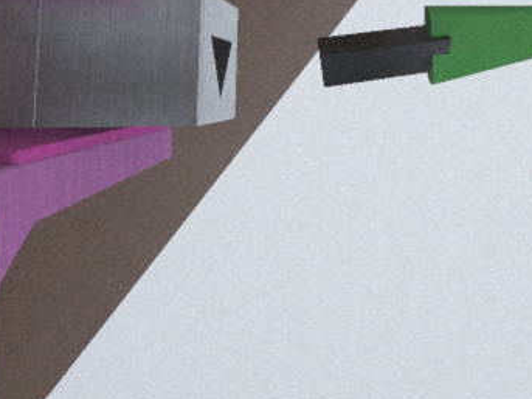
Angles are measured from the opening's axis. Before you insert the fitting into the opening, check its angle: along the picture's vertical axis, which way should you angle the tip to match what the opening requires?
Up
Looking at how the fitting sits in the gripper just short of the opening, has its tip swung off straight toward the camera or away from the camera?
Its tip has swung 6° toward the camera.
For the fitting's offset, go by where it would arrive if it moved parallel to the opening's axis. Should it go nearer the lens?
Yes
